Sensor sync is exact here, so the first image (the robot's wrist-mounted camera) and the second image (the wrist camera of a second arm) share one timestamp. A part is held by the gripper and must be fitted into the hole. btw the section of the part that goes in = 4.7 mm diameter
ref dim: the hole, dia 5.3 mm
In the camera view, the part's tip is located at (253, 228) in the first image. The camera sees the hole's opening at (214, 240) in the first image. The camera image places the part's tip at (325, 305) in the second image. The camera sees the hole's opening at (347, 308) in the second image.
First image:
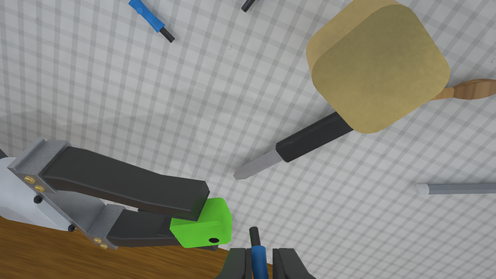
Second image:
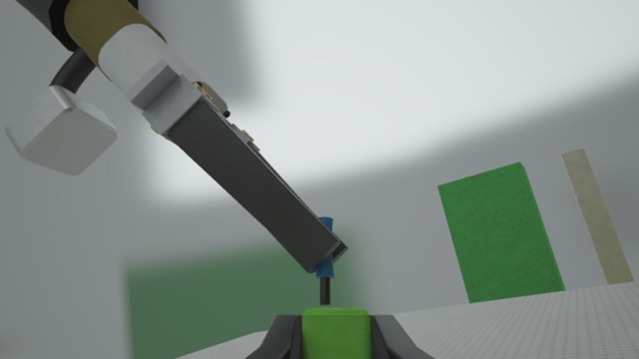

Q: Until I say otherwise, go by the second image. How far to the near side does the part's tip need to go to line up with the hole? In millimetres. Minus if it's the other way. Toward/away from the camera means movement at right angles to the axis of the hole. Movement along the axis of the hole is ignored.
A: 23.1

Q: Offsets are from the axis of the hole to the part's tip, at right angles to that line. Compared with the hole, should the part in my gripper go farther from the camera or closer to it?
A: It should go closer to the camera.

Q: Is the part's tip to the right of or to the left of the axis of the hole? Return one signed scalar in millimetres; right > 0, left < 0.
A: -8.7

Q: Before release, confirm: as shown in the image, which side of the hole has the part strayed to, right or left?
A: Left

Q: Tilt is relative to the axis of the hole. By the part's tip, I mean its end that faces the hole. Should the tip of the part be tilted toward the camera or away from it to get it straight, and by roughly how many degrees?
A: Away from the camera, 7.8°

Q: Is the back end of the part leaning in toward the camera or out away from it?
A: away

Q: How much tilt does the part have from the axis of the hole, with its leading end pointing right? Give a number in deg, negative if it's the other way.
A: 0.8

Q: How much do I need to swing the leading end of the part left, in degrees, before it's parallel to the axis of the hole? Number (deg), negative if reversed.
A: 0.8

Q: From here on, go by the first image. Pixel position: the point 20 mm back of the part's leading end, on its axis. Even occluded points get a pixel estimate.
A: (259, 266)

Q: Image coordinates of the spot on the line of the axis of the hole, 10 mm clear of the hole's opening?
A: (212, 258)

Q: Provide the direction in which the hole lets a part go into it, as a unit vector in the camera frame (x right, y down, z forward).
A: [0.01, -0.69, 0.73]

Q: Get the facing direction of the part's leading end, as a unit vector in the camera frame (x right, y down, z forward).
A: [-0.12, -0.65, 0.75]

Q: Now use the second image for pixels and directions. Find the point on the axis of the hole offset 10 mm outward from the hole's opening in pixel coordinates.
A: (346, 280)

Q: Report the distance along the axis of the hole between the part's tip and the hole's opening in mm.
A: 0.5 mm

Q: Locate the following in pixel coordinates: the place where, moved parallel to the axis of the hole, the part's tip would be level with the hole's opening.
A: (325, 306)

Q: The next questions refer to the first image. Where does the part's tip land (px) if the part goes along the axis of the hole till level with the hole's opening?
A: (253, 228)

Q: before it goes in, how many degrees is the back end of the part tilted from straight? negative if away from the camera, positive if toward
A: +2.6°

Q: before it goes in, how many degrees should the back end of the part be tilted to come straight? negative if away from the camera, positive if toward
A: -2.6°

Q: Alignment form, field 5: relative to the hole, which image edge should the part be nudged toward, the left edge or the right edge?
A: Left edge

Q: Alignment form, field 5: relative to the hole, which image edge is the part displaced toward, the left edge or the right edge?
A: Right edge
